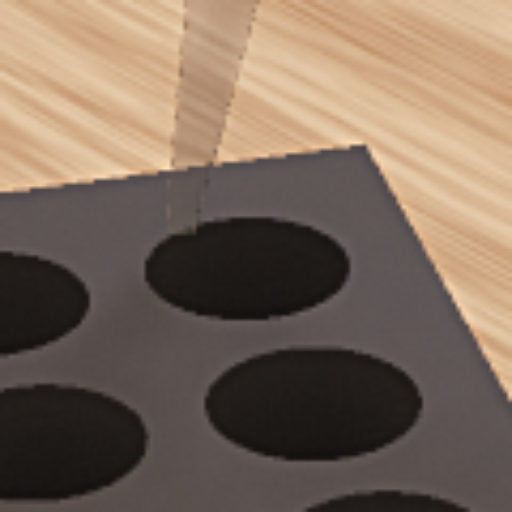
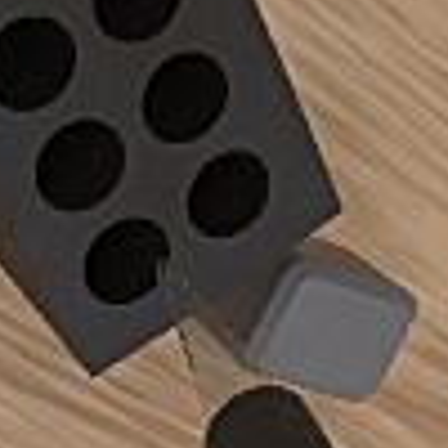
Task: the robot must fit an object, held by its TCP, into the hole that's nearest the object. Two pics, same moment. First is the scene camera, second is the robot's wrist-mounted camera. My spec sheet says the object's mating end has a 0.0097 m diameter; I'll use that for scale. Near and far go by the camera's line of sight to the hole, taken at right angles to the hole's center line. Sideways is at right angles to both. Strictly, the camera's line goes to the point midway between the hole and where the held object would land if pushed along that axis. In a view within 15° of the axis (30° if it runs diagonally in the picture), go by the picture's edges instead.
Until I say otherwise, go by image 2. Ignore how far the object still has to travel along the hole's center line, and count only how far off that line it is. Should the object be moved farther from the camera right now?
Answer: No
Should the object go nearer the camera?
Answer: Yes
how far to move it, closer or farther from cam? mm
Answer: closer, 3 mm
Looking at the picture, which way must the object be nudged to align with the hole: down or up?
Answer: Down
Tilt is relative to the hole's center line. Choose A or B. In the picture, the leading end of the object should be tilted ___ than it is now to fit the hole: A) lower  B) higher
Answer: A
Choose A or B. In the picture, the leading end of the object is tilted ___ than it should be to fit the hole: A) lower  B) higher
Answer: B
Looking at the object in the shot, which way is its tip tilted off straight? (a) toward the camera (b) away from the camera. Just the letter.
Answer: b
